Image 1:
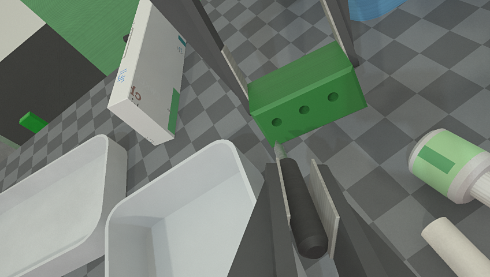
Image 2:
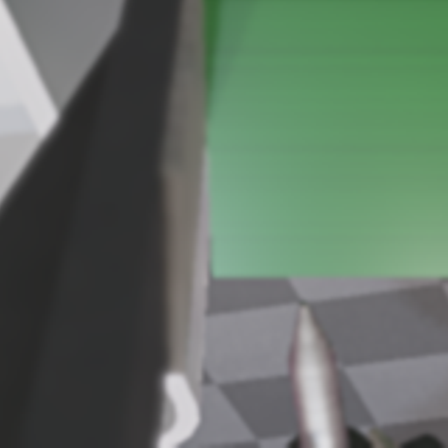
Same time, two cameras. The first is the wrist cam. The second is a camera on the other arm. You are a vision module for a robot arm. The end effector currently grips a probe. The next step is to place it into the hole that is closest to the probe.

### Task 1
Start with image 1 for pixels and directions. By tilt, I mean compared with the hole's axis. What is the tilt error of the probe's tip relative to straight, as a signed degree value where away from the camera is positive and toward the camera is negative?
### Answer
+6.1°
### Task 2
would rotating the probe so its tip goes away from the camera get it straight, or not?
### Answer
no
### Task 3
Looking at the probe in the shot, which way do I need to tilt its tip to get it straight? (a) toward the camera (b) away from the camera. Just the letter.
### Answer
a
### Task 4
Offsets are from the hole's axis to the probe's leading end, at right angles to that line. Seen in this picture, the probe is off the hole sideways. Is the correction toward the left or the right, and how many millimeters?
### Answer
Toward the right, 1.8 mm
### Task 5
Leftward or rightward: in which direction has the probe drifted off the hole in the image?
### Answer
Leftward
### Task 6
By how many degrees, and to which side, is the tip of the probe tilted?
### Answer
5.1° to the left
